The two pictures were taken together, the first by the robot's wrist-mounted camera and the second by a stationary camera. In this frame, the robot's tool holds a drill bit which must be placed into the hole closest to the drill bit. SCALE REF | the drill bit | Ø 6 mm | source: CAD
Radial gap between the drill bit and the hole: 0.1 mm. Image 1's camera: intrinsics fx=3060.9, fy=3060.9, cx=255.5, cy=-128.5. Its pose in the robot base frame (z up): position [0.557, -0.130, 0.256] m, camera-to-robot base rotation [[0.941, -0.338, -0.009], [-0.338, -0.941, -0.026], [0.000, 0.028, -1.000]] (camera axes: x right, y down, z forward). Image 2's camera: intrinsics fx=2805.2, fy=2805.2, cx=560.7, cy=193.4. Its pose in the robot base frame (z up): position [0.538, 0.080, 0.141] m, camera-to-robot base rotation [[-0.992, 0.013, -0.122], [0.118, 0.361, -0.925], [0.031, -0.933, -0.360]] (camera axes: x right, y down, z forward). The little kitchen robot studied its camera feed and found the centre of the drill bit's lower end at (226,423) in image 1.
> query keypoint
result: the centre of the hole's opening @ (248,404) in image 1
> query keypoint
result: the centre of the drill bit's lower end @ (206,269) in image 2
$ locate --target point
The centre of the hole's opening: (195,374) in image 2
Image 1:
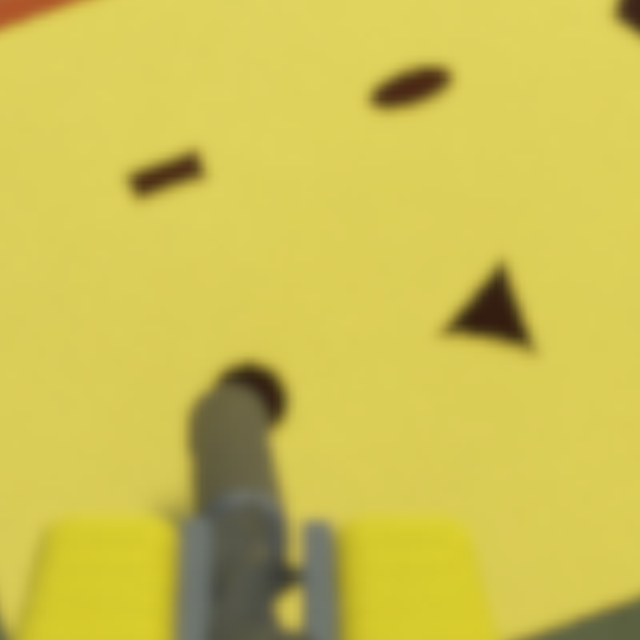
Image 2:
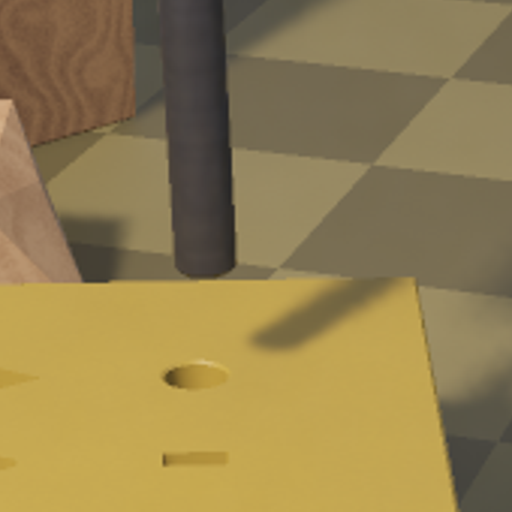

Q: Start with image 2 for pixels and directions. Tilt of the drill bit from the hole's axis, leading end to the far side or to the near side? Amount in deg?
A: 1° to the near side

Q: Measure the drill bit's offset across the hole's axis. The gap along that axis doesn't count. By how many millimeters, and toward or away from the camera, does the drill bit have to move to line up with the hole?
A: 1 mm away from the camera.

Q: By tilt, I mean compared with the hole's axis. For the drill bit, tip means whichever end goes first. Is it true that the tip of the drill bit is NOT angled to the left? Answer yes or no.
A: yes

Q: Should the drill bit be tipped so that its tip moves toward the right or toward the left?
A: Its tip should move toward the left.

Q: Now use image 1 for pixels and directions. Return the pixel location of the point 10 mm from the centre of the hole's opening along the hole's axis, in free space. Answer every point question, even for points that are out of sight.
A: (248,431)

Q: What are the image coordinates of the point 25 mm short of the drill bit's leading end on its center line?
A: (238,504)

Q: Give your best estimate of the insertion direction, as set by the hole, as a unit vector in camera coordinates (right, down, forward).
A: [0.00, -0.03, 1.00]

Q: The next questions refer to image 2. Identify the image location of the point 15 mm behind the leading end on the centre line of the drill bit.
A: (197,123)

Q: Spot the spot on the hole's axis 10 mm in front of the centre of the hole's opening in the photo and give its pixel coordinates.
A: (194,281)

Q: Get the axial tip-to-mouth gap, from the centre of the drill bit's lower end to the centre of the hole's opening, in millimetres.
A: 12

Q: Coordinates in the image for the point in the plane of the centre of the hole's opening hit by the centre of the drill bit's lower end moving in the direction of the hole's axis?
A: (207,380)

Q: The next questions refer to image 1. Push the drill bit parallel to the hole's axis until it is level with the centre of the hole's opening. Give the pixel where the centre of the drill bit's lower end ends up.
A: (227,391)

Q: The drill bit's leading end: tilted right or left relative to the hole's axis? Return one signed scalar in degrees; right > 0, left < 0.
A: -2
